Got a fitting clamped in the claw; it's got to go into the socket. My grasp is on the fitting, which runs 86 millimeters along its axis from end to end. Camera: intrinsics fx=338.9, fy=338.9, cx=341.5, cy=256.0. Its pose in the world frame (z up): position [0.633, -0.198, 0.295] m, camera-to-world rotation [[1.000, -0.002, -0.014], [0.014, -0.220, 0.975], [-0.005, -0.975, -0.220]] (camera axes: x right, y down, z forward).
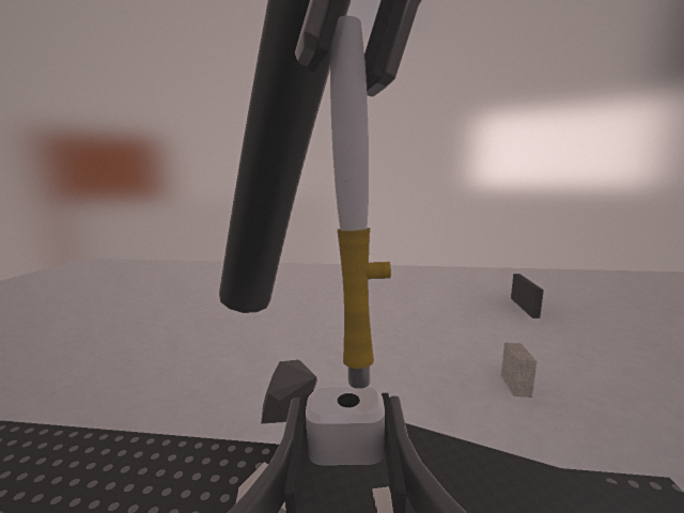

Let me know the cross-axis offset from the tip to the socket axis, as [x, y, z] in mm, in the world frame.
[-3.2, 12.1, 0.0]

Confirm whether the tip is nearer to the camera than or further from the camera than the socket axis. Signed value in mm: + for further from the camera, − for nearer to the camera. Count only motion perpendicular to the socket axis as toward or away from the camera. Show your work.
Tip at (359, 382), socket at (348, 400)
Gap along the axis ≈ 13.9 mm
Pushed straight in, it lands at (360, 427)
Its miss has a component of 27.9 px nearer to the camera
Scale that way ≈ 2.31 px/mm
Offset = 27.9 / 2.31 = 12.1 mm
Answer: -12.1

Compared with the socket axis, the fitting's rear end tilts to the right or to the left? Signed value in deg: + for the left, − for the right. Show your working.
Tip at (359, 382)
50 mm back along its center line: (352, 191)
If it were straight, that would be at (355, 191)
The difference has a component of 2.8 px to the left
At about 4.24 px/mm, that's 2.8 / 4.24 = 0.7 mm
Its rear end leans asin(0.7 / 50) = 1° that way, so its tip points to the right
Answer: 1

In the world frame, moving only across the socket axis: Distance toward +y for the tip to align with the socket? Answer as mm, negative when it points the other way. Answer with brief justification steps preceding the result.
Move to the right ≈ -3.2 mm, along [1.00, 0.00, 0.02]
Move further from the camera ≈ 12.1 mm, along [0.00, 1.00, 0.00]
y: -3.2 × 0.0 + 12.1 × 1.0 = 12.1 mm
Answer: 12.1

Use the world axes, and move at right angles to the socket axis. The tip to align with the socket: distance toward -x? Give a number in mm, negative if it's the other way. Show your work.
Move to the right ≈ -3.2 mm, along [1.00, 0.00, 0.02]
Move further from the camera ≈ 12.1 mm, along [0.00, 1.00, 0.00]
x: -3.2 × 1.0 + 12.1 × 0.0 = -3.2 mm
Answer: 3.2

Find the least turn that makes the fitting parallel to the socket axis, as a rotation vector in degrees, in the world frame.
[3, 1, 0]

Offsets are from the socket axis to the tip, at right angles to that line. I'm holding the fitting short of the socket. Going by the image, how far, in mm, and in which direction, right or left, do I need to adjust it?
3.2 mm, left

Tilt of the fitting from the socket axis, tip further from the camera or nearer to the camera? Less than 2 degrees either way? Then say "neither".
nearer

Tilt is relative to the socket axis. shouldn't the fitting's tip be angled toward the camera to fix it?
no

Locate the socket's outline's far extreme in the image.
(348, 393)

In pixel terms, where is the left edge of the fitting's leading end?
(348, 383)

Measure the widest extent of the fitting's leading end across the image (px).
22

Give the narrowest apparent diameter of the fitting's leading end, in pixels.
12

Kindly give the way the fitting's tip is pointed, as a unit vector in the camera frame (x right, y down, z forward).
[0.04, 0.98, 0.18]

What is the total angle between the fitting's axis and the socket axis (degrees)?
3
